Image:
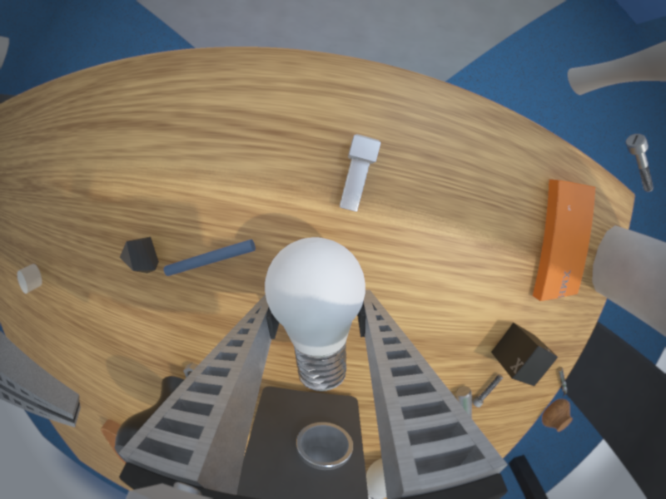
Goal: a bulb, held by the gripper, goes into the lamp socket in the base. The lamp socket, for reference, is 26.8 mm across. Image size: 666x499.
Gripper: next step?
Swing the bulb's rear end 10.1 degrees right and 5.6 degrees to the far side, pivoting on its leading end. Move the bulb 9 mm right and 21 mm to the near side. Then push it straight in.
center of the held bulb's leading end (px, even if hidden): (322, 374)
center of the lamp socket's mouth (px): (325, 442)
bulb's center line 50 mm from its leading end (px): (315, 294)
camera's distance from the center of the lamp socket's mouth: 16.1 cm
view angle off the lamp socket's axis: 33.1 degrees
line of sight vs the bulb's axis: 43.3 degrees
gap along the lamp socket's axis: 35 mm
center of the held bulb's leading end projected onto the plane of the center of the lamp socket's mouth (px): (315, 413)
